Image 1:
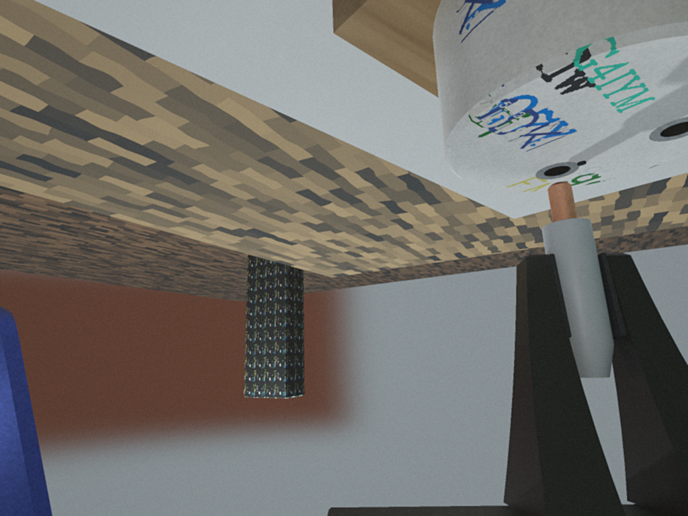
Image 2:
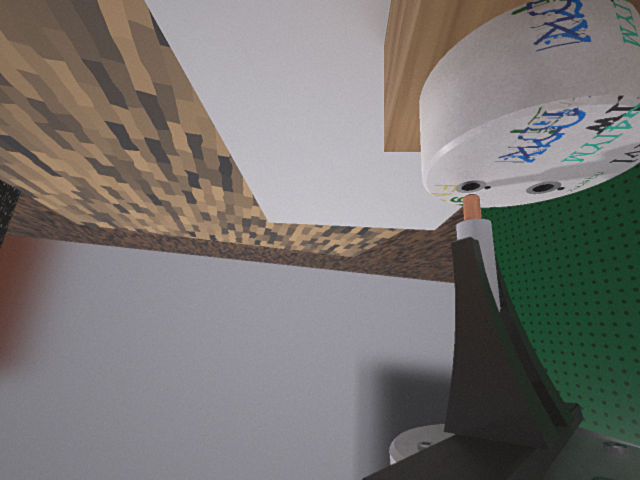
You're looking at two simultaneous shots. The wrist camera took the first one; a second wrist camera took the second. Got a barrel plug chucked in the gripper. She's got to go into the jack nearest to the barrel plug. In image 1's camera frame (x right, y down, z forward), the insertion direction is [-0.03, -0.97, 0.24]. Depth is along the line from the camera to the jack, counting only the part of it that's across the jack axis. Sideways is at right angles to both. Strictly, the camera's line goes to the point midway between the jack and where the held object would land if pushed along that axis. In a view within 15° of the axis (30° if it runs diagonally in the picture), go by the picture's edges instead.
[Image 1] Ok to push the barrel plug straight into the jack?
Yes. It's lined up and straight, so slide it straight in.
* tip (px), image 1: (558, 184)
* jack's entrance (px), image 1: (557, 171)
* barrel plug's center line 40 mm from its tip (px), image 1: (586, 344)
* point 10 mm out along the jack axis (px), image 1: (563, 207)
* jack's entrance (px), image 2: (470, 186)
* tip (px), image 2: (470, 196)
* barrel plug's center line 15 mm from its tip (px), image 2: (474, 235)
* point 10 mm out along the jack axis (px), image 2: (472, 212)
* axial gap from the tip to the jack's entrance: 4 mm
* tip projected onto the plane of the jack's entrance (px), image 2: (470, 187)
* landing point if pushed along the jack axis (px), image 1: (556, 171)
